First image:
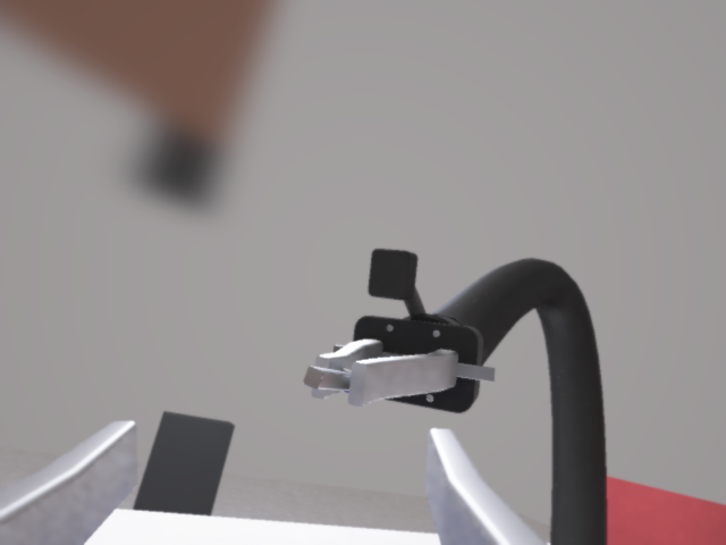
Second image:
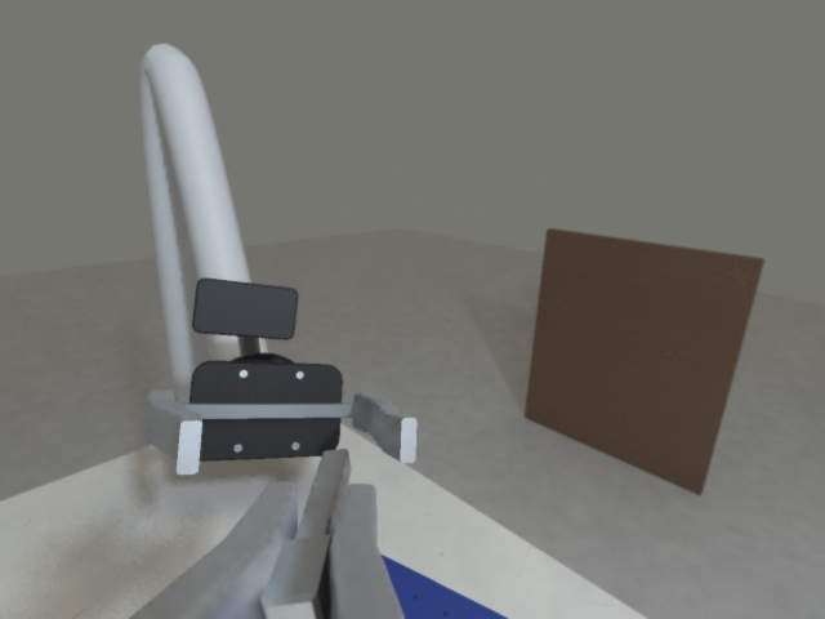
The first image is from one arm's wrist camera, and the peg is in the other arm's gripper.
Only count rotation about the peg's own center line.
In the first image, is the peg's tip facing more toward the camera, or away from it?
Toward
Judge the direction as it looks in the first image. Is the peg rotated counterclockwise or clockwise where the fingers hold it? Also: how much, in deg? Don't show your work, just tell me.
Clockwise, 10°
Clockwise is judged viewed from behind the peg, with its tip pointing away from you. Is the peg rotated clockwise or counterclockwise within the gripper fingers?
Counterclockwise
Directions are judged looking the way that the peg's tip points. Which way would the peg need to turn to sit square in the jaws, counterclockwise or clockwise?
Clockwise
